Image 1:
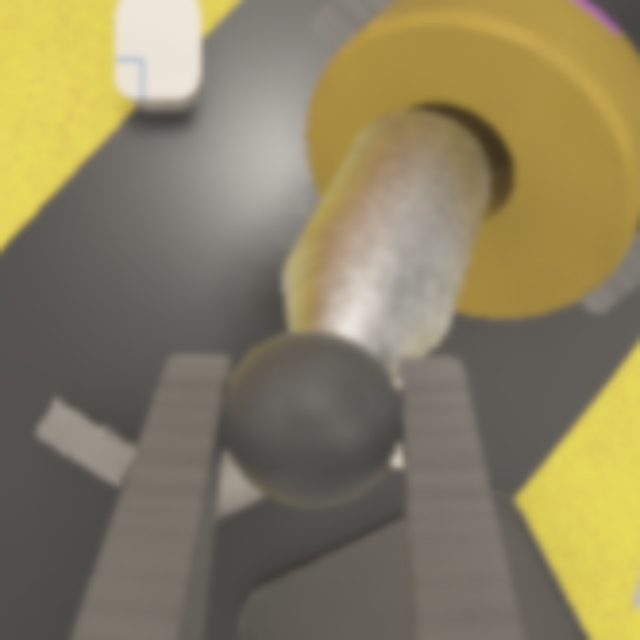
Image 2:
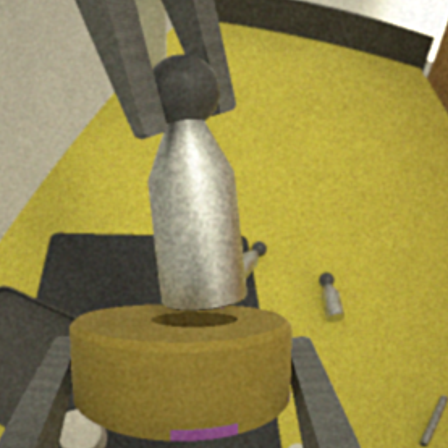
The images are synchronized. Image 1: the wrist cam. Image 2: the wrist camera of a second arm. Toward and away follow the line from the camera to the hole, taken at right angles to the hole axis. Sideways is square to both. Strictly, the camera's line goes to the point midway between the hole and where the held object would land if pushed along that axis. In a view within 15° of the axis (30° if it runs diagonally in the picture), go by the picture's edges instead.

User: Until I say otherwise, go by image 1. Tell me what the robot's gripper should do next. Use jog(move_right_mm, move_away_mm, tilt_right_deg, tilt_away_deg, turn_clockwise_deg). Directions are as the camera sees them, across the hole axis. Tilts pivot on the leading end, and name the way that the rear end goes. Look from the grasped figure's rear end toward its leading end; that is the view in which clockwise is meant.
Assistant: jog(2.8, -0.3, -7, 6, 0)
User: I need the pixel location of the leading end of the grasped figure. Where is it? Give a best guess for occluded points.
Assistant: [420, 172]
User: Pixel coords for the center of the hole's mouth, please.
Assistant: [447, 165]
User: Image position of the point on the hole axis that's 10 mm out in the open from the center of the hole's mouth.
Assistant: [424, 198]
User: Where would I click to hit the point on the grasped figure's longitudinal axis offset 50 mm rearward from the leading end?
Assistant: [320, 401]
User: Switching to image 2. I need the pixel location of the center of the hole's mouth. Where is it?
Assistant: [194, 319]
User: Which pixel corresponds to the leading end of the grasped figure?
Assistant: [204, 299]
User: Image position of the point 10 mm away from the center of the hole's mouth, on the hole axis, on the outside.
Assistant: [194, 280]
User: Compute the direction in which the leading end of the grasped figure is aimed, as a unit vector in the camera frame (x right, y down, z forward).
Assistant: [0.11, 0.99, 0.02]
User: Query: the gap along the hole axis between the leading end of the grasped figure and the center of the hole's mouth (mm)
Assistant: 5.0 mm
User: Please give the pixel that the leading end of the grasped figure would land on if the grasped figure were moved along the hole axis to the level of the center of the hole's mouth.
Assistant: [204, 318]
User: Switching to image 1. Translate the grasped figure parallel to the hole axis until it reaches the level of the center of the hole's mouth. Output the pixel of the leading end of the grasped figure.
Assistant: [432, 156]
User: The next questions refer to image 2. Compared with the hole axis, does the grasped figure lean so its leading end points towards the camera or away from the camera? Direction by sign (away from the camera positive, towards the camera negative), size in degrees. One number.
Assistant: +7
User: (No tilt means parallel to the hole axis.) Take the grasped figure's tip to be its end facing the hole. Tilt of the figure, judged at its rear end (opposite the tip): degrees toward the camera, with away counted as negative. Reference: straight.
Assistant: 7°
